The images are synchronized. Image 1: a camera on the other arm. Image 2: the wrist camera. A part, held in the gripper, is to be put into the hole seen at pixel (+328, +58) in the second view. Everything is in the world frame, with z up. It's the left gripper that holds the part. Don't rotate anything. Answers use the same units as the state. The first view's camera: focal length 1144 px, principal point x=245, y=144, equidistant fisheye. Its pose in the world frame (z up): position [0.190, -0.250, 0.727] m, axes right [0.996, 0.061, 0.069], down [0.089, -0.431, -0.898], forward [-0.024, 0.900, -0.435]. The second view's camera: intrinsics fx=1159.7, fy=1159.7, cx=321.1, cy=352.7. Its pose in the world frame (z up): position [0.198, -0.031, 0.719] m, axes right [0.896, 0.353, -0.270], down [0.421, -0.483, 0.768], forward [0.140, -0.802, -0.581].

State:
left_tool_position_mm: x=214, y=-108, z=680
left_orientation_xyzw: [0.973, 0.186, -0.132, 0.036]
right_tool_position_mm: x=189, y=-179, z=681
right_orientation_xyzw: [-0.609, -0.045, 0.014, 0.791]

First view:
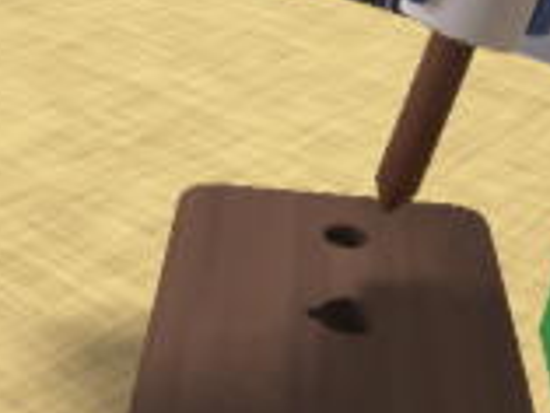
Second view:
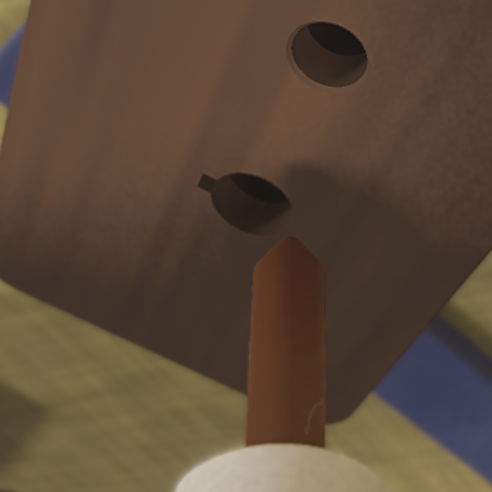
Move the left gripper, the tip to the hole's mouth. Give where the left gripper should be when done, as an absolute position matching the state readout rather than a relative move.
x=210, y=-96, z=669
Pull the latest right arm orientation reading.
[-0.609, -0.045, 0.014, 0.791]
